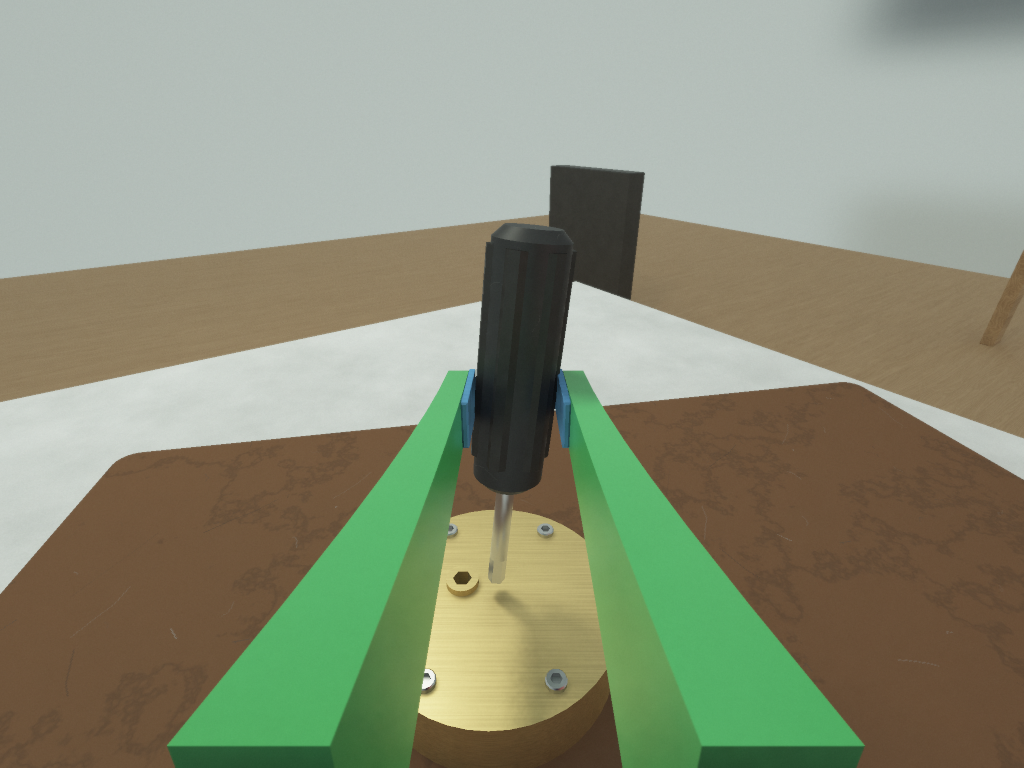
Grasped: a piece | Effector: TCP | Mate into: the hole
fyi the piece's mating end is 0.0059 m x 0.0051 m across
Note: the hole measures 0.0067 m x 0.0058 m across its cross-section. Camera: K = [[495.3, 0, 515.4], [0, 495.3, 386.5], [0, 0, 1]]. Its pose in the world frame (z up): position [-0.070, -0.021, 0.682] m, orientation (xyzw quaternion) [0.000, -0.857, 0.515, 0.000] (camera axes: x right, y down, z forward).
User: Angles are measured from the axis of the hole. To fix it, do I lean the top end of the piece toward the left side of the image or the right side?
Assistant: Left side
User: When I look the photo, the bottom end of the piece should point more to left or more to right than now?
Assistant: right
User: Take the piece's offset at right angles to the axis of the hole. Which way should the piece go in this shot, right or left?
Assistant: It should go left.
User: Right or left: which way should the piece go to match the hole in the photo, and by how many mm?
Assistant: Left, 11.7 mm
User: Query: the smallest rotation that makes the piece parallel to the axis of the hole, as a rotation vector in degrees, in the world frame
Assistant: [-6, 6, 0]
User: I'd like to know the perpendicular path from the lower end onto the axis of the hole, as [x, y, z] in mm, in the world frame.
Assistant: [12.1, -3.2, 0.0]
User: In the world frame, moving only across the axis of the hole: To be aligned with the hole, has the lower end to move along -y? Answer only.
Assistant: yes
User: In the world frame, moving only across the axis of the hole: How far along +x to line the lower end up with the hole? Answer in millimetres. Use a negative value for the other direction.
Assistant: +12.1
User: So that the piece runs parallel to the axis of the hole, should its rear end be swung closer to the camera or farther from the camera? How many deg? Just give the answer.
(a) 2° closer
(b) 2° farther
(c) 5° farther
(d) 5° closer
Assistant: d
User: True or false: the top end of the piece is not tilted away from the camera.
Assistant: False
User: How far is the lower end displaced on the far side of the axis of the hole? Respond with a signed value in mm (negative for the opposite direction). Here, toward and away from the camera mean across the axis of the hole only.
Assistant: -4.4
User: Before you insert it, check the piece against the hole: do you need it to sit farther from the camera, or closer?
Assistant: Farther
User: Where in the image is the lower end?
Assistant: (496, 578)
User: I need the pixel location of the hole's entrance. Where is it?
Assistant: (462, 577)
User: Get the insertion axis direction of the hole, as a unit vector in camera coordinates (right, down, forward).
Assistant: [0.00, 0.88, 0.47]
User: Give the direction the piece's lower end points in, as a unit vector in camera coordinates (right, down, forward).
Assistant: [-0.10, 0.92, 0.38]
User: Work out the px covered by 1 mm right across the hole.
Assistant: 2.8
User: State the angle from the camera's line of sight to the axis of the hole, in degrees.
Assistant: 41°
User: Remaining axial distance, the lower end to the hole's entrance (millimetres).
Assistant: 3.1 mm
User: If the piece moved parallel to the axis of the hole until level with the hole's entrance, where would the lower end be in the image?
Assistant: (496, 585)
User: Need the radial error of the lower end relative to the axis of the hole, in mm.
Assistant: 12.6 mm
